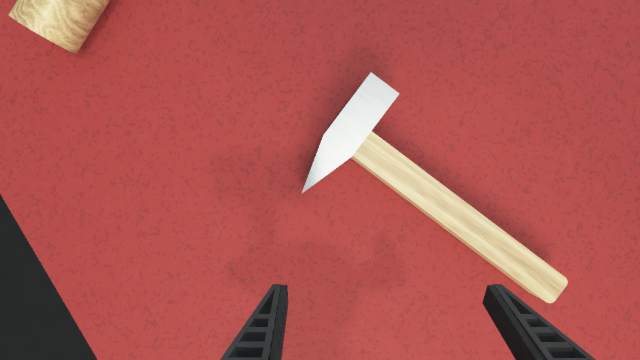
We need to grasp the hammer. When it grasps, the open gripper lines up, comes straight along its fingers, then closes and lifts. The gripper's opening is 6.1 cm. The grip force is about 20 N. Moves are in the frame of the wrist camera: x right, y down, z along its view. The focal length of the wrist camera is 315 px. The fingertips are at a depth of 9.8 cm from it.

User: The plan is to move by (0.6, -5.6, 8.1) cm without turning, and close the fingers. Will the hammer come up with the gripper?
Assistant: No.

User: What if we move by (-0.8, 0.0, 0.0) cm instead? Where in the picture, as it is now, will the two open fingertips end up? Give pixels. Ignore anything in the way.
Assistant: (262, 293) and (458, 293)

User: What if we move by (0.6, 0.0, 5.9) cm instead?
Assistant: (312, 250) and (435, 250)

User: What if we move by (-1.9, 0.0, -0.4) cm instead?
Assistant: (222, 298) and (427, 298)

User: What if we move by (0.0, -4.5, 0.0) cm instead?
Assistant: (288, 148) and (484, 147)
